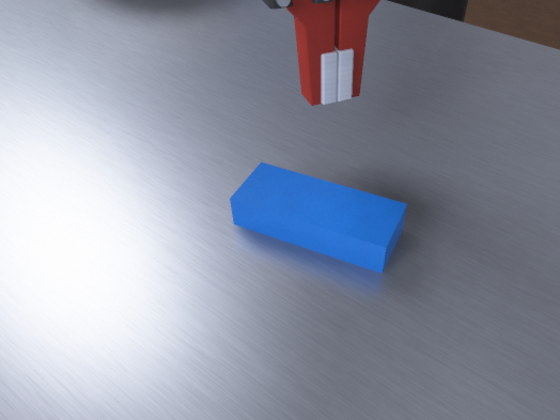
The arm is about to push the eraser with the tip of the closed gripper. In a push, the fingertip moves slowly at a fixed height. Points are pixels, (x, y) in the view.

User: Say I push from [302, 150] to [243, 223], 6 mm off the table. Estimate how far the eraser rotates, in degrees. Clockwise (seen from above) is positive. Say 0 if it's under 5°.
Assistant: -49

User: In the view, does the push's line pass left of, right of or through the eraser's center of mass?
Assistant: Left of it

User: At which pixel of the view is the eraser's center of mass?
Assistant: [318, 214]
